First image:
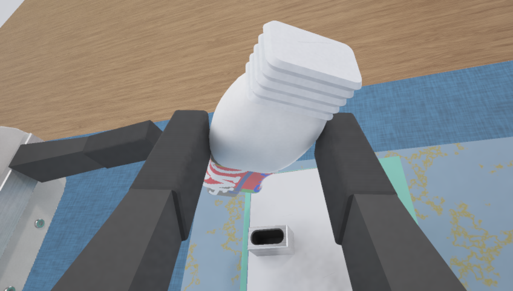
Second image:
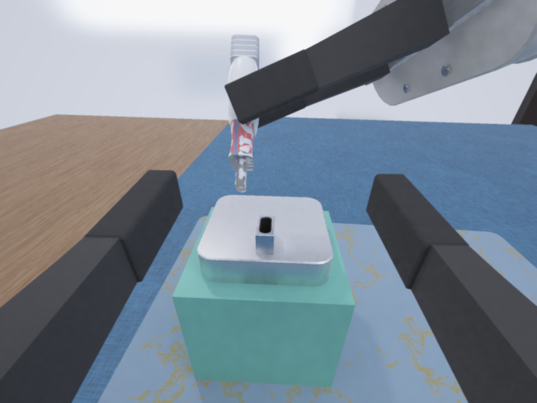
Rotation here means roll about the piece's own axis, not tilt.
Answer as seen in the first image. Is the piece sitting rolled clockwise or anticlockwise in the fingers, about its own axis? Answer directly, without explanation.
anticlockwise
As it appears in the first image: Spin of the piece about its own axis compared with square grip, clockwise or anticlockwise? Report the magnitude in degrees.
4° anticlockwise
